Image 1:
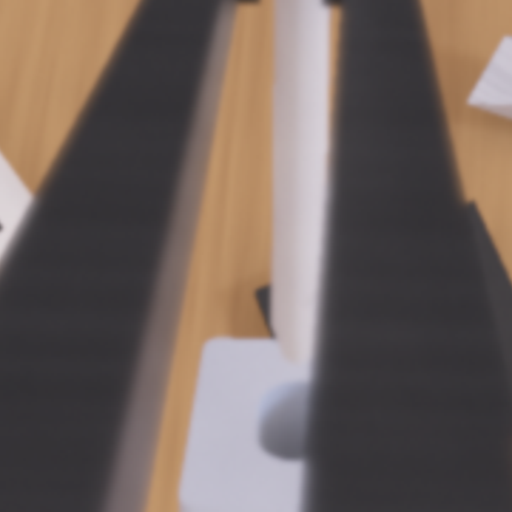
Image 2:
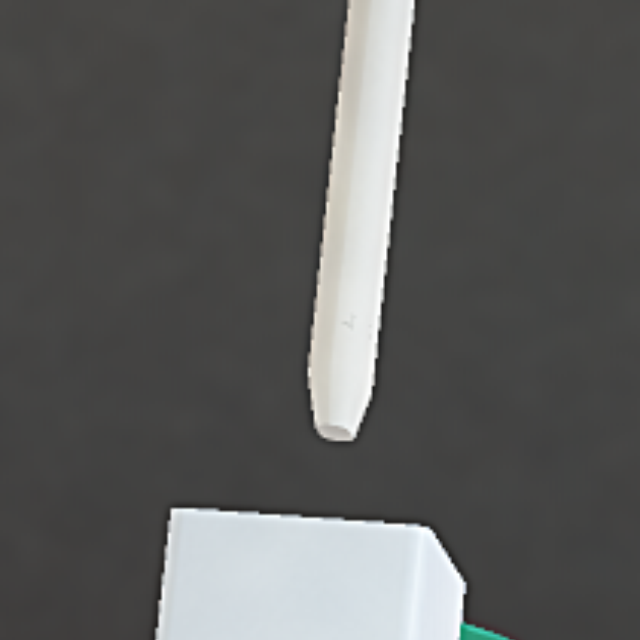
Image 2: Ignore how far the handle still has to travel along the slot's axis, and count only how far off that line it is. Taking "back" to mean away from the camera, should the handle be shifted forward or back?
back
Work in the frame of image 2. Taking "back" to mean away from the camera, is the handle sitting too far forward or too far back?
too far forward
